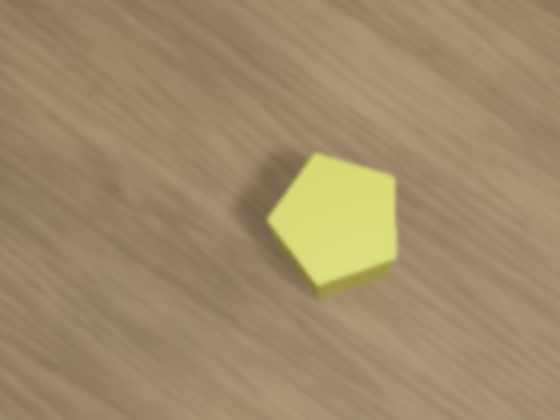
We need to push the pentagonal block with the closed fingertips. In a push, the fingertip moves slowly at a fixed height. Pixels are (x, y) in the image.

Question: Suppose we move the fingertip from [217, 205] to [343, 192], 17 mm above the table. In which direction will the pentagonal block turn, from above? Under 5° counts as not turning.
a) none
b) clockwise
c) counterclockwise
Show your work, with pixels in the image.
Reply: In the image, it goes mostly right.
The center of mass is at [337, 230].
The push's line passes above the center of mass.
Pushing right, above the center of mass, turns it clockwise.
Answer: b
